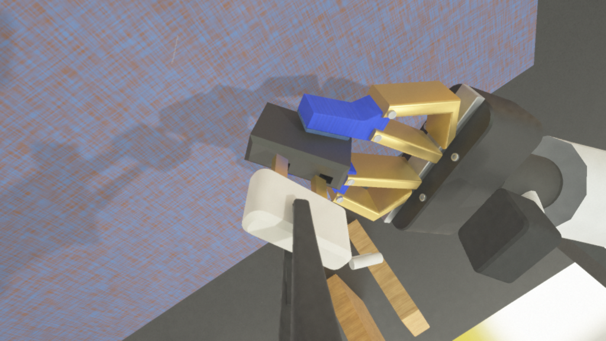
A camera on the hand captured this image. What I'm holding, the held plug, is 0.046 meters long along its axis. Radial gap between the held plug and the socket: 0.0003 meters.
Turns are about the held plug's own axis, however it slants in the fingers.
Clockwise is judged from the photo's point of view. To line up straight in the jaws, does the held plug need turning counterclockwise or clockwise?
Counterclockwise

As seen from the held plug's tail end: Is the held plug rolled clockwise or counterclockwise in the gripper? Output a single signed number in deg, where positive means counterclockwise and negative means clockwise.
-24

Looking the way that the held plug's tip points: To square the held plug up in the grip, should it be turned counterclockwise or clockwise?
Counterclockwise

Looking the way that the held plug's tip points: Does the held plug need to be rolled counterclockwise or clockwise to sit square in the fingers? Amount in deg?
Counterclockwise, 24°
